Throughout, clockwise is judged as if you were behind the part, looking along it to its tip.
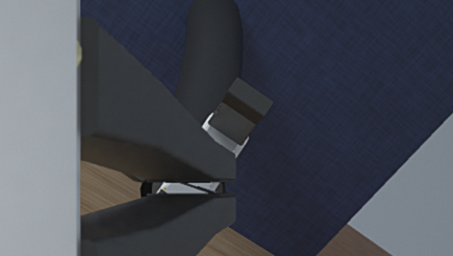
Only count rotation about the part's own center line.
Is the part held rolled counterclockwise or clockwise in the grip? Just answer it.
Clockwise

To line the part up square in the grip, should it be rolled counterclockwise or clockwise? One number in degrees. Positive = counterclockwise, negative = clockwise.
18
